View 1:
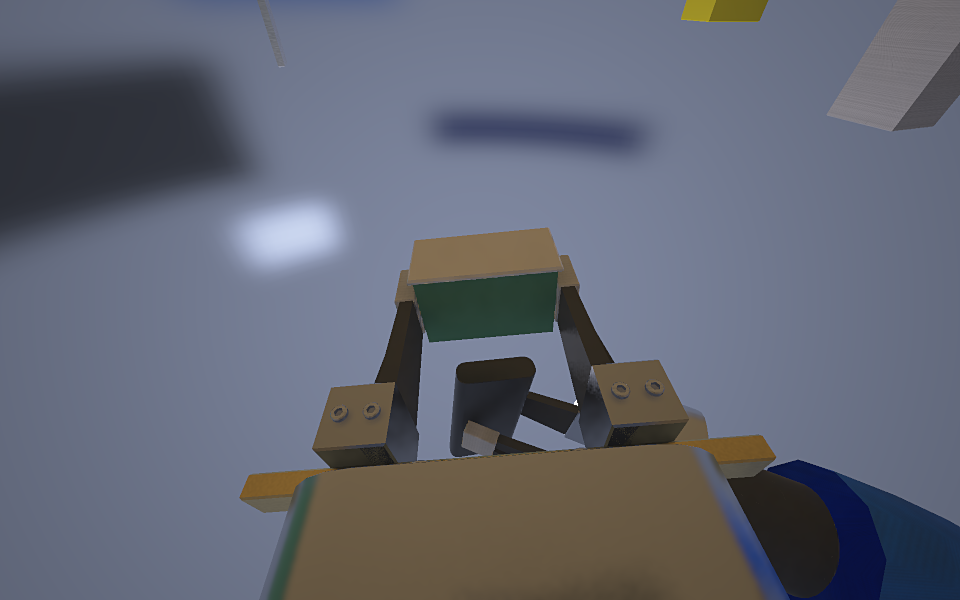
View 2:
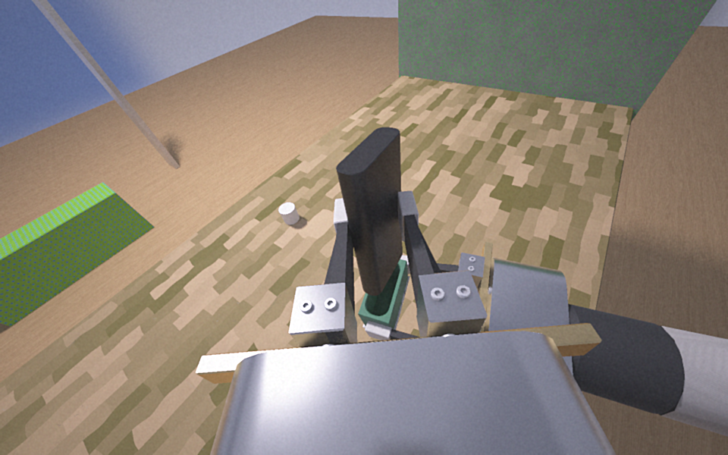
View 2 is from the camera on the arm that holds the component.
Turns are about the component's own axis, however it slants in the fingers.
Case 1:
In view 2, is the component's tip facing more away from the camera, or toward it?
away

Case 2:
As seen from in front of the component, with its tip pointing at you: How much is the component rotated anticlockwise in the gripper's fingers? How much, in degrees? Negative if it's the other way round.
32

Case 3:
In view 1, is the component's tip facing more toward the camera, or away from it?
toward
